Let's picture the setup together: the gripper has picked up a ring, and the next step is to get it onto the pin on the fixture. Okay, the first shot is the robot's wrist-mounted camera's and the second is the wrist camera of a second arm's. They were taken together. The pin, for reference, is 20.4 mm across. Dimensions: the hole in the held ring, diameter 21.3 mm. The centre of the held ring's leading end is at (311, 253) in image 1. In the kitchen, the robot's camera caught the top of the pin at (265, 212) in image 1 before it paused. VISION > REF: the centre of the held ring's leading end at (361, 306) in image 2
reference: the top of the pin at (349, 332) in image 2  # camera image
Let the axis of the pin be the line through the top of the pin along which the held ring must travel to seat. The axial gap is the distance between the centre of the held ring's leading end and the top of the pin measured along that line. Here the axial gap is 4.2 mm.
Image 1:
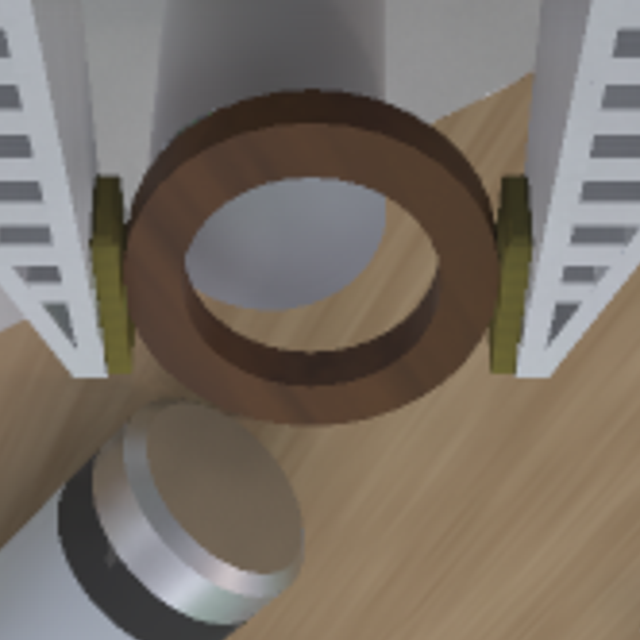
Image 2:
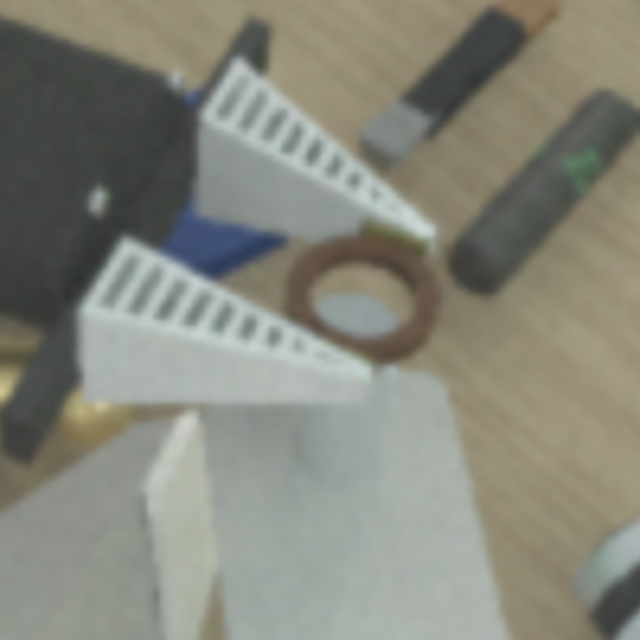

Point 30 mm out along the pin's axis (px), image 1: (253, 471)
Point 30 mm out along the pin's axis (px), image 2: (357, 232)
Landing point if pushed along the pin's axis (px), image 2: (359, 319)
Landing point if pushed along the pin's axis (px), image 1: (312, 220)
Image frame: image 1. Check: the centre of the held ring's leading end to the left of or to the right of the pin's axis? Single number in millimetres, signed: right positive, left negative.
4.0
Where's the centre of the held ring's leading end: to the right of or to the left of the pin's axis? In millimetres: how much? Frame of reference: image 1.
Right, 4.0 mm
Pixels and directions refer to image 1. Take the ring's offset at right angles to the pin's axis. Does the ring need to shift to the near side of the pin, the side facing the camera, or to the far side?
near
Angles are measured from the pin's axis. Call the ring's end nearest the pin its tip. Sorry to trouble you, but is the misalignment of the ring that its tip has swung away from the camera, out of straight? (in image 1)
No
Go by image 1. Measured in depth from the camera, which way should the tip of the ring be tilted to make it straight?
Away from the camera
